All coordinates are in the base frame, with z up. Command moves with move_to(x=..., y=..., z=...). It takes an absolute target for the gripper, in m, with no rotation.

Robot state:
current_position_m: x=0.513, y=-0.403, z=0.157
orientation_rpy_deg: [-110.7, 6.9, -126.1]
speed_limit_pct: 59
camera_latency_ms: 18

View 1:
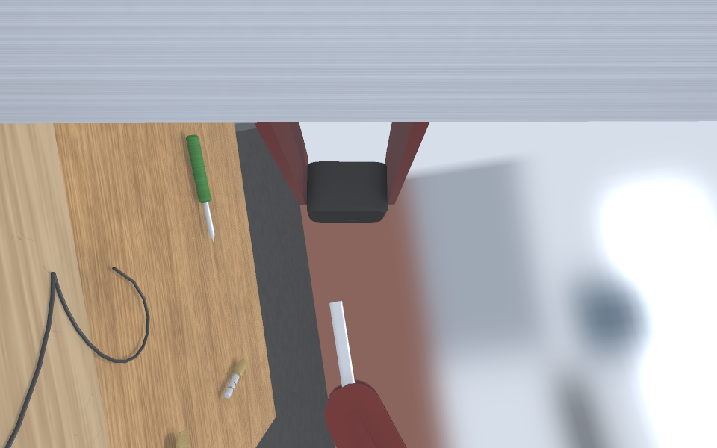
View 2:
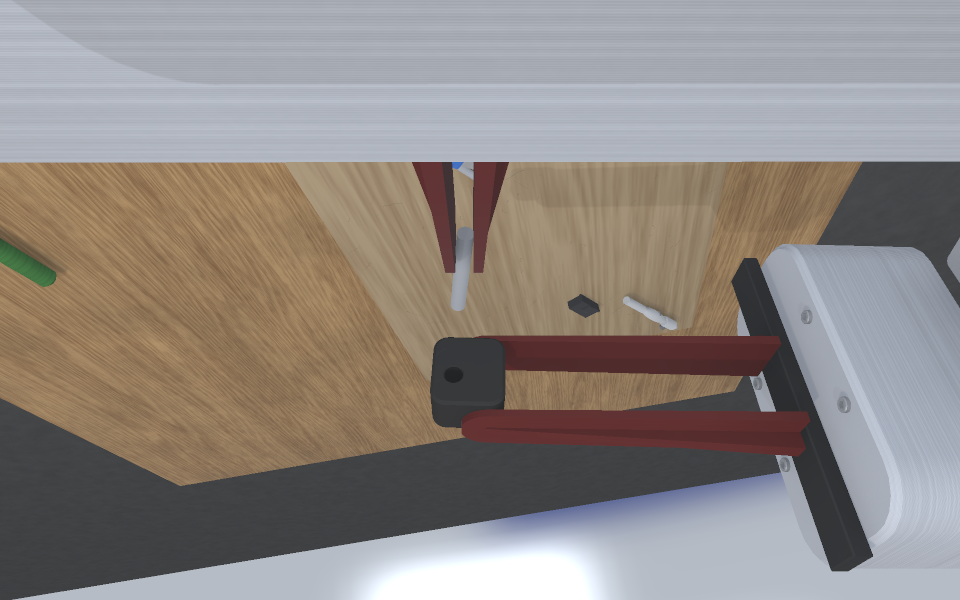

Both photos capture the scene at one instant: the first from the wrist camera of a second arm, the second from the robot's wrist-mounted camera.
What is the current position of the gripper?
x=0.513, y=-0.403, z=0.157
